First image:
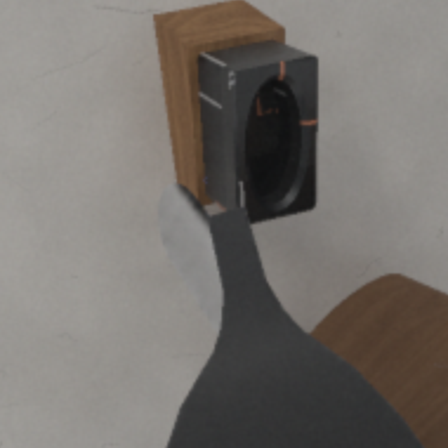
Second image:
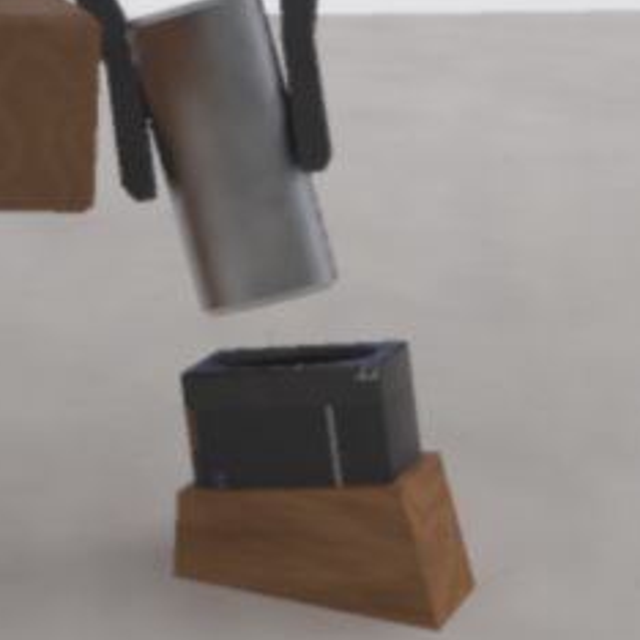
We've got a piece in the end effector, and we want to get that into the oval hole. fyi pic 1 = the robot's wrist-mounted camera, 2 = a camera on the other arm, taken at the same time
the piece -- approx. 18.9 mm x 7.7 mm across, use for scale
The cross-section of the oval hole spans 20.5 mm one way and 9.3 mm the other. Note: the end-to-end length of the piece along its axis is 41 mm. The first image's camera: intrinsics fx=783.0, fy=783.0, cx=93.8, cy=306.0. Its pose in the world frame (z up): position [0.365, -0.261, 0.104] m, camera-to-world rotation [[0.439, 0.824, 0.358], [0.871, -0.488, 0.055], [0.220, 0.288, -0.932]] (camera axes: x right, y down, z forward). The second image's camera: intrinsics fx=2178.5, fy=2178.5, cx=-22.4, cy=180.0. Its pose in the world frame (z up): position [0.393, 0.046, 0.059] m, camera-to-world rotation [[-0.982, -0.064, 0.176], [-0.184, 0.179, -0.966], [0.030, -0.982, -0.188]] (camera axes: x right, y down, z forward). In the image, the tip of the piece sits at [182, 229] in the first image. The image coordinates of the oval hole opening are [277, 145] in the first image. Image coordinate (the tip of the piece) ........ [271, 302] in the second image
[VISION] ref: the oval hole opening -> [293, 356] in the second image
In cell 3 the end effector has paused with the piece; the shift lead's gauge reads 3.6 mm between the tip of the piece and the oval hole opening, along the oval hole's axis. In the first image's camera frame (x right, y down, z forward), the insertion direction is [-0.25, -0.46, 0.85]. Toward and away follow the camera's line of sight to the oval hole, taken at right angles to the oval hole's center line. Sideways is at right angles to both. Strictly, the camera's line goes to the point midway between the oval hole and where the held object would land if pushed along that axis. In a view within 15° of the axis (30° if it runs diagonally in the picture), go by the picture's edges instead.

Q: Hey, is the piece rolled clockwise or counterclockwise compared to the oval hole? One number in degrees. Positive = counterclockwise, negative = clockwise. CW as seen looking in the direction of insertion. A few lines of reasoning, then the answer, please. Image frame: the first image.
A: Across its tip, its midline runs from [167, 236] to [197, 222]
Matched to the oval hole, that would run from [166, 233] to [198, 225]
So it's rolled about 14° counterclockwise
=> +14
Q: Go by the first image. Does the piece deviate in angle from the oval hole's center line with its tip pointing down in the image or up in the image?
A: Up
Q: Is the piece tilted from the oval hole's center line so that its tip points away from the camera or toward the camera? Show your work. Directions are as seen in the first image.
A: If it were straight, the piece would be seen about 31° from end-on
It's seen about 38° from end-on
Its back end leans 38 - 31 = 7° away from the camera, so its tip points toward the camera
=> Toward
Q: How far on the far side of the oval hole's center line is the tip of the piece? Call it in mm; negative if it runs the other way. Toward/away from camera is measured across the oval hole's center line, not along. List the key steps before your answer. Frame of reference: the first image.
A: The first image: tip at [182, 229], oval hole at [277, 145]
The second image: tip at [271, 302], oval hole at [293, 356]
Let g be the gap along the axis, d the offset away from the first image's camera, and s the offset downward in the first image
s ≈ 19.1 mm
In the first image it looks -4.9 mm out along the axis: 0.53 g + 0.84 d - 0.12 s = -4.9
In the second image it looks 7.4 mm out along the axis: 0.98 g - 0.07 d + 0.18 s = 7.4
Solving: g = 3.7 mm, d = -5.4 mm
=> -5.4
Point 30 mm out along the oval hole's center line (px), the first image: [385, 214]
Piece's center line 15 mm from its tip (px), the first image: [220, 283]
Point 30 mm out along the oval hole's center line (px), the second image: [261, 116]
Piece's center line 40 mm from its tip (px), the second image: [190, 10]
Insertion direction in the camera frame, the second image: [0.14, 0.98, 0.10]
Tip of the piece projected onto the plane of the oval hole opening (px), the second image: [275, 329]
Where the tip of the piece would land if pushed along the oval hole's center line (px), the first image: [174, 220]
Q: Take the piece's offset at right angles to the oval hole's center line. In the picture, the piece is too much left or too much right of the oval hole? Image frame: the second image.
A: Too much left
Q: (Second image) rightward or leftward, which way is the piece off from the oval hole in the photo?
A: leftward
